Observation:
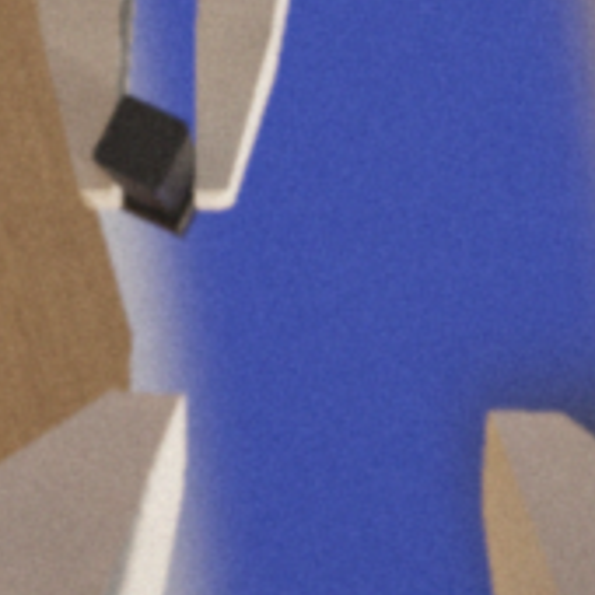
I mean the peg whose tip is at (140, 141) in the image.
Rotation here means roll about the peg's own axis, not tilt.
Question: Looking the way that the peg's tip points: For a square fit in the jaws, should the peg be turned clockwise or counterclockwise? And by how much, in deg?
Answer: 26° clockwise
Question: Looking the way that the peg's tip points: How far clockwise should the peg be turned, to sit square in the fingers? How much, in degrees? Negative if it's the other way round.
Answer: 26
